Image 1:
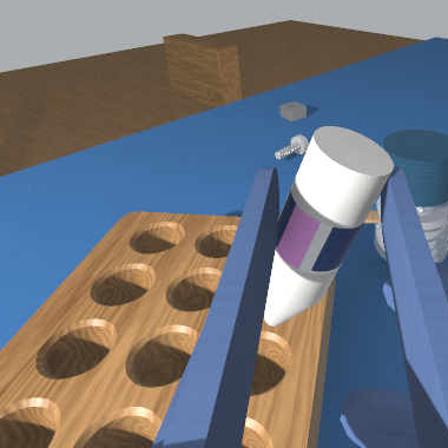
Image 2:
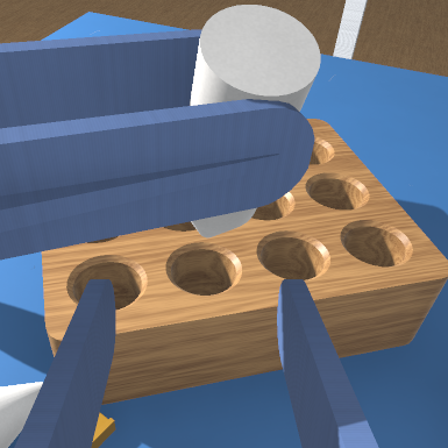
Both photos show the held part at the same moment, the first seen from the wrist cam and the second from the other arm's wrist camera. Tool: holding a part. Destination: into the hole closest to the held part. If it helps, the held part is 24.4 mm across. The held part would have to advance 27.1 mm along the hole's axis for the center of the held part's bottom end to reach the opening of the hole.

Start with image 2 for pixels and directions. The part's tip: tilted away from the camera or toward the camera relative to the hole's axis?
Away
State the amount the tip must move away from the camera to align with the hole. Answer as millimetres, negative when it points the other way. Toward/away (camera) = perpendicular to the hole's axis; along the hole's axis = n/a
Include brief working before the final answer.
Image 2: tip at [207, 229], hole at [204, 267]
Image 1: tip at [272, 319], hole at [255, 361]
Let g be the gap along the axis, d the offset away from image 2's camera, and s the offset to the right in image 2
s ≈ 0.2 mm
In image 2 it looks 12.7 mm out along the axis: 0.72 g + 0.7 d = 12.7
In image 1 it looks 7.7 mm across the axis (right is positive): -0.8 d + 0.61 s = 7.7
Solving: g = 26.8 mm, d = -9.5 mm
Answer: 9.5
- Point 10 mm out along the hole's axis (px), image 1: [253, 343]
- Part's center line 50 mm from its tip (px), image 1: [322, 215]
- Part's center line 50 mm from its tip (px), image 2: [236, 131]
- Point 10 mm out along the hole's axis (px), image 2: [205, 248]
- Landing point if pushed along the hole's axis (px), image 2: [203, 285]
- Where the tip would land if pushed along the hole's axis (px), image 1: [276, 369]
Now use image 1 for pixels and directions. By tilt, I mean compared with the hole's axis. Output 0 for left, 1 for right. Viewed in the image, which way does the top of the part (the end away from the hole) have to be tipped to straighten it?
0
